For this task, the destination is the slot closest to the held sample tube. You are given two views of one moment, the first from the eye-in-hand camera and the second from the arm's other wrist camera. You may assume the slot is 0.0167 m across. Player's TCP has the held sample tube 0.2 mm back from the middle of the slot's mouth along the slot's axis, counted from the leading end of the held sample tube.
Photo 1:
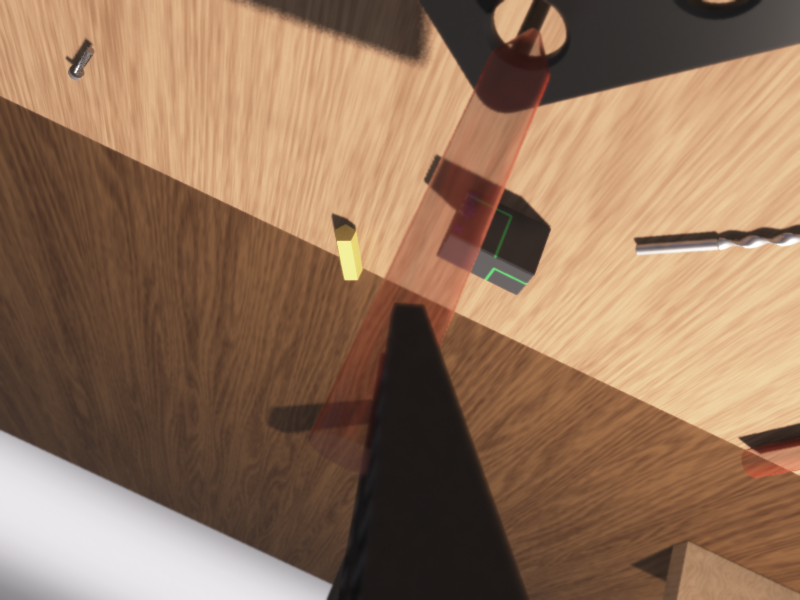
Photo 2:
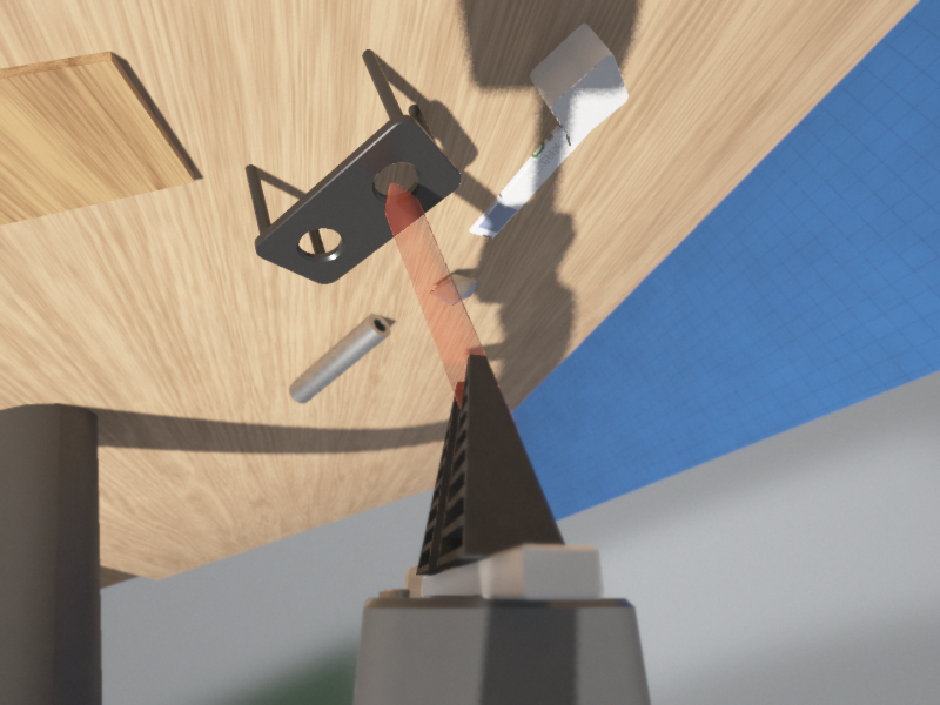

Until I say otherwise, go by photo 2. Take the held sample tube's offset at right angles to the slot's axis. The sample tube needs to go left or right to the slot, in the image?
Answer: Right
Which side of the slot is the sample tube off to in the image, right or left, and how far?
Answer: Left, 1.7 mm
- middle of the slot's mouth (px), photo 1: (526, 33)
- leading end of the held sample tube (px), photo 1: (533, 35)
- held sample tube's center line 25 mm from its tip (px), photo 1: (499, 113)
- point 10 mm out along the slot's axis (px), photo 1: (512, 63)
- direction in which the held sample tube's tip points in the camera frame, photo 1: [0.36, -0.79, 0.50]
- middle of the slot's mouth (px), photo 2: (397, 184)
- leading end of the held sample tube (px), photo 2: (393, 186)
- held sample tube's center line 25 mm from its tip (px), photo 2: (413, 236)
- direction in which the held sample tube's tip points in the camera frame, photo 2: [-0.35, -0.85, 0.39]
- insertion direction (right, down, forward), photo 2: [-0.36, -0.85, 0.39]
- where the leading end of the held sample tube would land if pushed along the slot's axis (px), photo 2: (393, 185)
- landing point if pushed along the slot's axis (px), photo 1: (534, 34)
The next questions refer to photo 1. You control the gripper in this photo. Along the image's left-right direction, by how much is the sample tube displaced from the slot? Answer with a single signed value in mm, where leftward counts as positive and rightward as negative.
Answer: -1.6 mm
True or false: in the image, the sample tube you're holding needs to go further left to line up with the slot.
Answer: True
